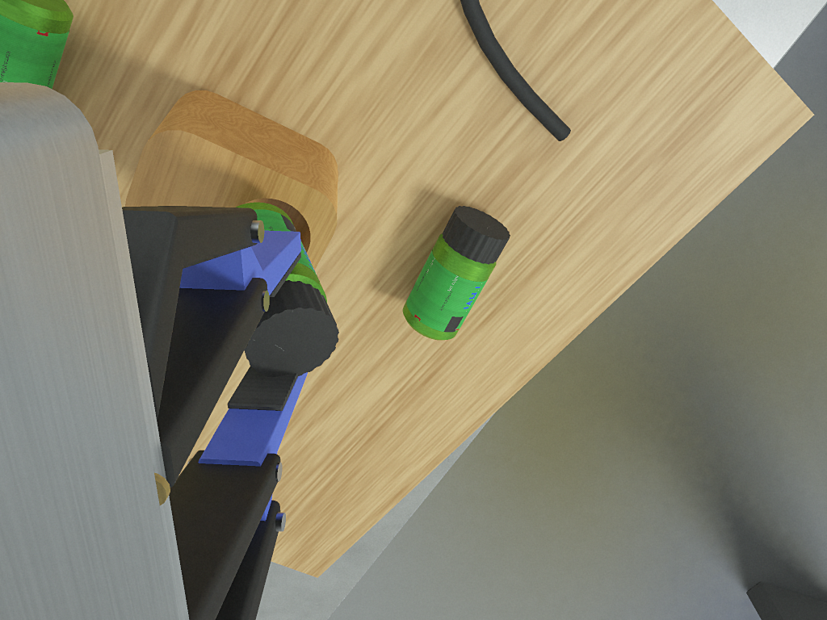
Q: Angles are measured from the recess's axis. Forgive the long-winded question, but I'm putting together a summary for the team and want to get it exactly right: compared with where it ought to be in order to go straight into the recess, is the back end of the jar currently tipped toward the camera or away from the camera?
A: Away
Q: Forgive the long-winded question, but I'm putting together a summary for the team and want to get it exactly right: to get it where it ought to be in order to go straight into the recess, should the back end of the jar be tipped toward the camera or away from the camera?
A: Toward
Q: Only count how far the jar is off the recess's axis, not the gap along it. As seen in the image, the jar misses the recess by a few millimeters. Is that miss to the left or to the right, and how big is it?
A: To the left, 5.4 mm
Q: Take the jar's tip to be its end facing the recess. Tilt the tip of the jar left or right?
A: Right
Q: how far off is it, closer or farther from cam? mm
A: closer, 4.6 mm
